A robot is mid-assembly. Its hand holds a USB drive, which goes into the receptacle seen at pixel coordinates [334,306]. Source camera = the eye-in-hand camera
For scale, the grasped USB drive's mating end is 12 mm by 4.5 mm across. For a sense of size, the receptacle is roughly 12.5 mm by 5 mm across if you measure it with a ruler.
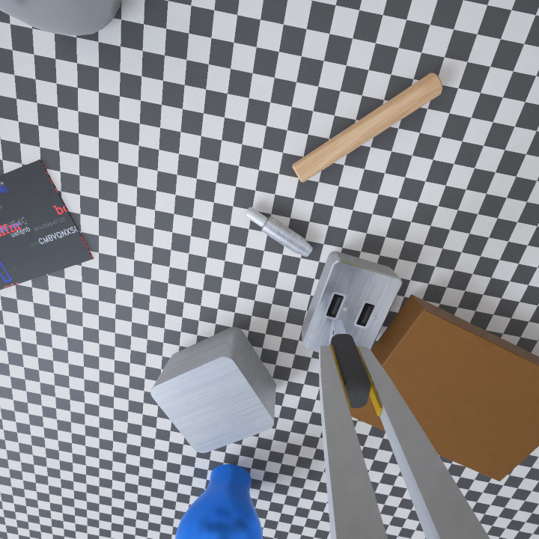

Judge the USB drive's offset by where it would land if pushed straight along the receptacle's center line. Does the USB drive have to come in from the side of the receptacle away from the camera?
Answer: Yes
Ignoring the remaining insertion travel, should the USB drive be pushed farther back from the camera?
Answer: No.
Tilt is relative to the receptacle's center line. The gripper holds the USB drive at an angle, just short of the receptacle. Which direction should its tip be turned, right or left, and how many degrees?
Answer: Right, 2 degrees
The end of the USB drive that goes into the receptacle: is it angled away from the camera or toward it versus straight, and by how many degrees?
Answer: Toward the camera, 7°
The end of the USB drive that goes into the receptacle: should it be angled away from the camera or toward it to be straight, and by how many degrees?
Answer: Away from the camera, 7°
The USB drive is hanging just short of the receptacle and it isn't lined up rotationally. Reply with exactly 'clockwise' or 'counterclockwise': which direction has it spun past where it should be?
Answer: counterclockwise
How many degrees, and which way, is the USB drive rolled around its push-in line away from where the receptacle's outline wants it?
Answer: 13° counterclockwise.
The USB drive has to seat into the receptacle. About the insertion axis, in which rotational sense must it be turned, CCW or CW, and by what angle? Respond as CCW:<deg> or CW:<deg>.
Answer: CW:13
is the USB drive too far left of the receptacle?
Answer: yes
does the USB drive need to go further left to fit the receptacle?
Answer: no
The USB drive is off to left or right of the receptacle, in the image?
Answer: Left
